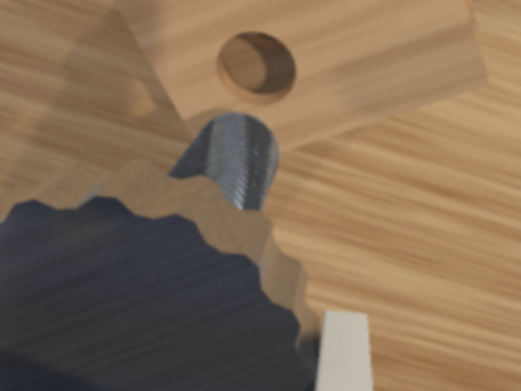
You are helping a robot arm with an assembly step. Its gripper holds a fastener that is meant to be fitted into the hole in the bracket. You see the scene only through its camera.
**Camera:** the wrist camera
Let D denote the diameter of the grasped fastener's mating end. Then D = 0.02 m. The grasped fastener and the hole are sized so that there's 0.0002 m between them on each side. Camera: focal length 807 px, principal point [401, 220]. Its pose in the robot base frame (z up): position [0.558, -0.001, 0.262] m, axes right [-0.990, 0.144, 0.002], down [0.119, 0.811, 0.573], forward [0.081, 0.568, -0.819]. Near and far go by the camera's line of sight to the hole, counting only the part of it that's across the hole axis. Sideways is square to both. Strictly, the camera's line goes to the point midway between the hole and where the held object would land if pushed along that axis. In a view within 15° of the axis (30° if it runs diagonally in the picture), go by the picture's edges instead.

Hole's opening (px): [256, 69]
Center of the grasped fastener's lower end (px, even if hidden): [239, 151]
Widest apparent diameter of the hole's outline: 82 px
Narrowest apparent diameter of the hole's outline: 72 px
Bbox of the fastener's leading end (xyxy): [200, 114, 276, 187]
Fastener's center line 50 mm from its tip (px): [200, 221]
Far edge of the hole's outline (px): [245, 103]
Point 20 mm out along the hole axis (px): [244, 105]
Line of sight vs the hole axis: 26°
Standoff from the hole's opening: 23 mm
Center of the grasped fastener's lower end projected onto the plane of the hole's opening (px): [253, 108]
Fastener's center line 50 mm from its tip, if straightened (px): [196, 283]

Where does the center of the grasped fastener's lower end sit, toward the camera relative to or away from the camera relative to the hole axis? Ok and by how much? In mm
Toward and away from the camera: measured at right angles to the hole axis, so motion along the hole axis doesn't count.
Away, 11 mm

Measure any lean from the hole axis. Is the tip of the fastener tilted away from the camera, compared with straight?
Yes

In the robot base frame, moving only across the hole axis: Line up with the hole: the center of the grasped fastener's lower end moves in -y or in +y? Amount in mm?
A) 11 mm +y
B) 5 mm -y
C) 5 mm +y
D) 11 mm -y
D

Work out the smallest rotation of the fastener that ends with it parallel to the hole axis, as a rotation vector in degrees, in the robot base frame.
[-15, 5, 0]

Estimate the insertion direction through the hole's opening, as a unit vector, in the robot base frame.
[0.00, 0.00, -1.00]
